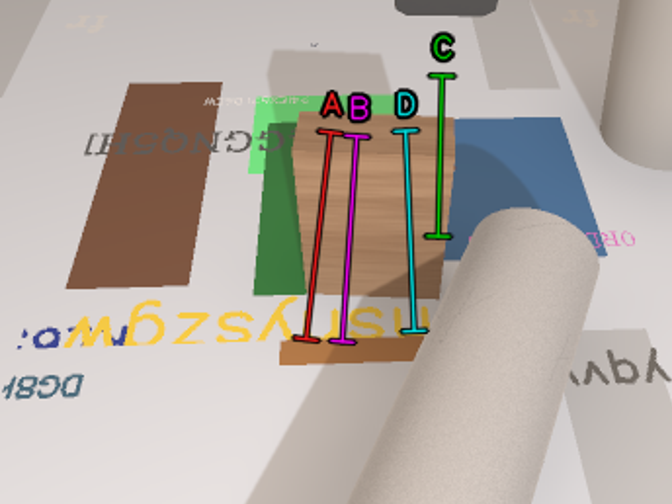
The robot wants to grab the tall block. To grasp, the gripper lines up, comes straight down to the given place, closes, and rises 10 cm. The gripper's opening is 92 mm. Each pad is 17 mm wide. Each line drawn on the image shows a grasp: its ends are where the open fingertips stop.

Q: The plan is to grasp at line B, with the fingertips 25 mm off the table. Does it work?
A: Yes.
